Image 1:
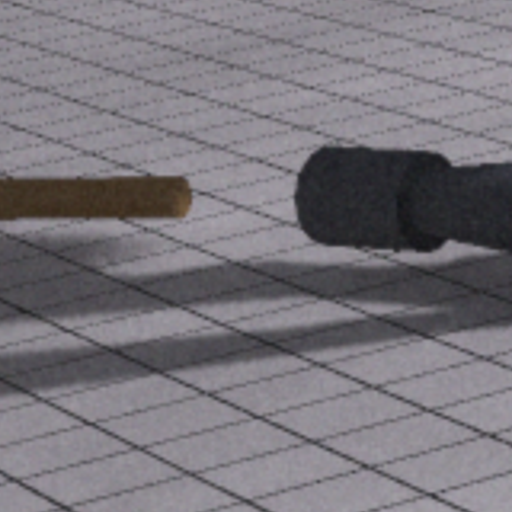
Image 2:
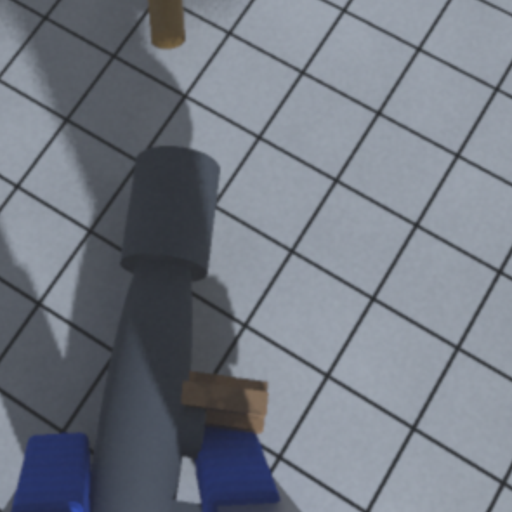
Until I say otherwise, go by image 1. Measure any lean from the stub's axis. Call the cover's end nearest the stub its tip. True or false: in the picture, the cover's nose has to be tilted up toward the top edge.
False
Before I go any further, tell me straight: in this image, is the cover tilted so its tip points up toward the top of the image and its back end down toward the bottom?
Yes
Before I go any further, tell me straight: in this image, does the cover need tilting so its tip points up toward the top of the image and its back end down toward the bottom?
No
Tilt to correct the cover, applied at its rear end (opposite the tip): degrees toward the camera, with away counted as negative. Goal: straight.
-11°
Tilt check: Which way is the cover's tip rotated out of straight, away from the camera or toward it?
The tip is rotated 11° away from the camera.
